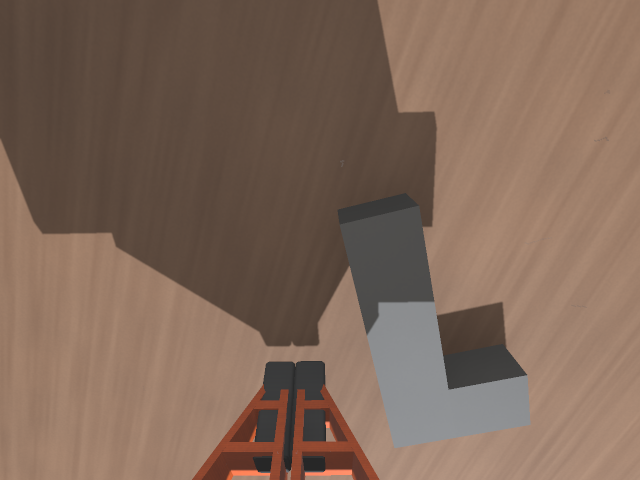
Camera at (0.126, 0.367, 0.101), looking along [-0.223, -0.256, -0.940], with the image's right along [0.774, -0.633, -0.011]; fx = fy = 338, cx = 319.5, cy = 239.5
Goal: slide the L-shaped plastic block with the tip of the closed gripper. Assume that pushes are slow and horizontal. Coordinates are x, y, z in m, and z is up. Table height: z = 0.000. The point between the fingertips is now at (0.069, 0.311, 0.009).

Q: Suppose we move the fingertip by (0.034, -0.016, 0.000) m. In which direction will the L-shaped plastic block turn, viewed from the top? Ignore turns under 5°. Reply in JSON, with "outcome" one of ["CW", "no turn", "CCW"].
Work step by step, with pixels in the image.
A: The push goes from (296, 370) to (409, 348).
In the image, it goes mostly right.
The center of mass is at (418, 343).
The push's line passes through the center of mass.
Pushing right, through the center of mass, slides it with almost no turn.
Answer: {"outcome": "no turn"}

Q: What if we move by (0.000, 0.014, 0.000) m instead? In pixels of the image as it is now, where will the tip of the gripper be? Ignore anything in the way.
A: (269, 343)
